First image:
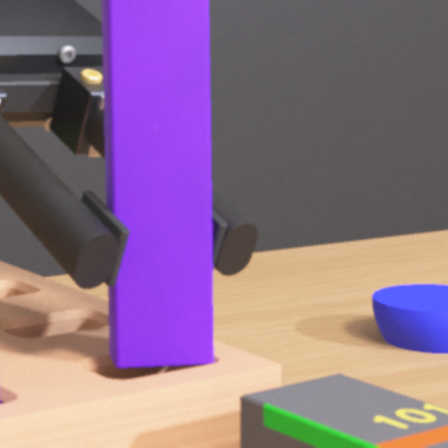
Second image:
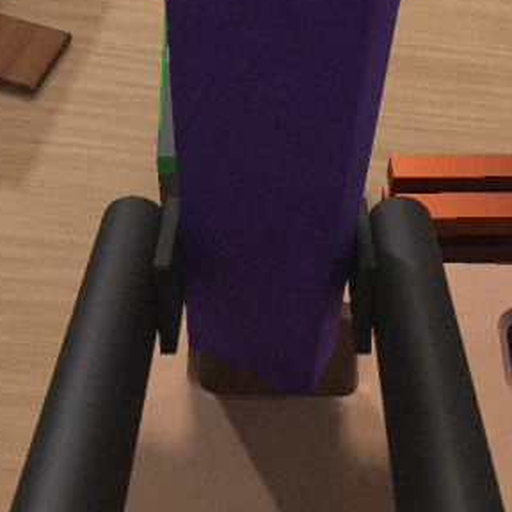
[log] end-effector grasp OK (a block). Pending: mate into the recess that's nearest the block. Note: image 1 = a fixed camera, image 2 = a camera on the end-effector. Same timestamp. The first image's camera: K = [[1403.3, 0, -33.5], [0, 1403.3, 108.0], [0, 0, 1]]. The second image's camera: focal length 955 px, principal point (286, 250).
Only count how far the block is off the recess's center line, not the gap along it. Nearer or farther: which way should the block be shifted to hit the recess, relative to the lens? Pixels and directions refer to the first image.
Nearer
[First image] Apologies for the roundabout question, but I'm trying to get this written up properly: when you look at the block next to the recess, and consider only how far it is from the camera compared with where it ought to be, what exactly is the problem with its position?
It's too far from the camera
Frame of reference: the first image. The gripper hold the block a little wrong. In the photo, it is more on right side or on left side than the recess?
Right side
